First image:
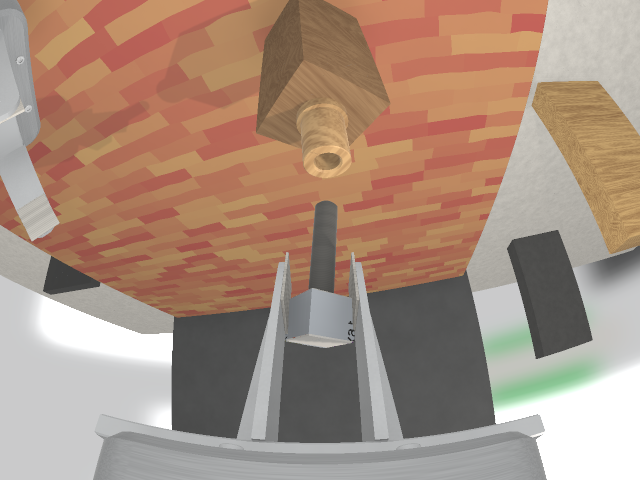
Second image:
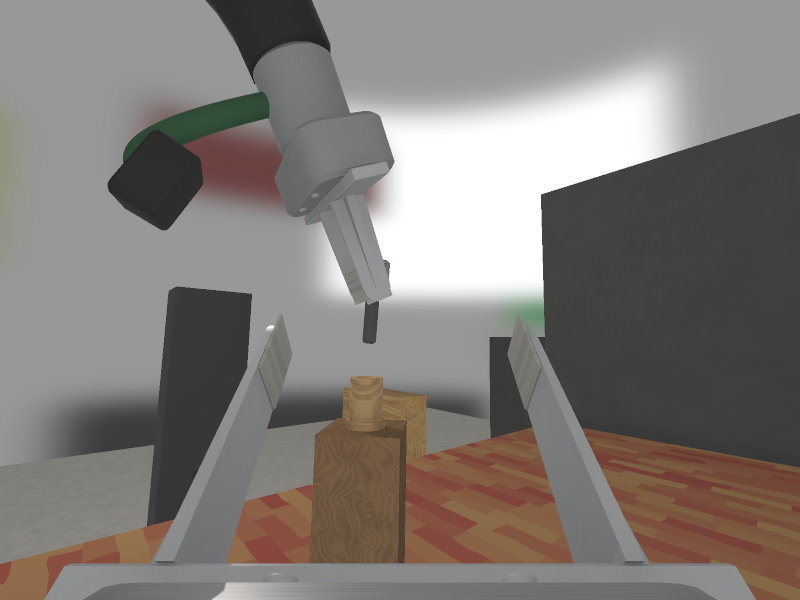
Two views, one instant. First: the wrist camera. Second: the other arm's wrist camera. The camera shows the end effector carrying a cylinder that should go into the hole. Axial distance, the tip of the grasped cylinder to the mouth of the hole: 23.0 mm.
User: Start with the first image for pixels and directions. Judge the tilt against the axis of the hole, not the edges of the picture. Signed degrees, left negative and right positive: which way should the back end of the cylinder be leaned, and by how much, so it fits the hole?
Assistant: +8°
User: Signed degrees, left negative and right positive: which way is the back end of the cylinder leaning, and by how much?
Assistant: -8°
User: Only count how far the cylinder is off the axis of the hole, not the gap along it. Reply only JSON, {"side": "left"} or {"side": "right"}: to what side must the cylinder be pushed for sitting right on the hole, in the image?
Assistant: {"side": "right"}
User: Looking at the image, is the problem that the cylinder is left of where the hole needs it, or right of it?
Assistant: It's left of it.
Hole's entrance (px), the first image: (327, 163)
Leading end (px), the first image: (326, 205)
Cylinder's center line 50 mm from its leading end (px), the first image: (318, 325)
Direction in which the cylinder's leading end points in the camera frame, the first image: [0.06, -0.88, 0.47]
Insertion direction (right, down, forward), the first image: [-0.08, -0.88, 0.47]
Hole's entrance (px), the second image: (366, 377)
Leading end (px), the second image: (369, 343)
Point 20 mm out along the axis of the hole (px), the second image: (367, 347)
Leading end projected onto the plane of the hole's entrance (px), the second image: (368, 377)
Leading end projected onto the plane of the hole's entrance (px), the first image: (322, 163)
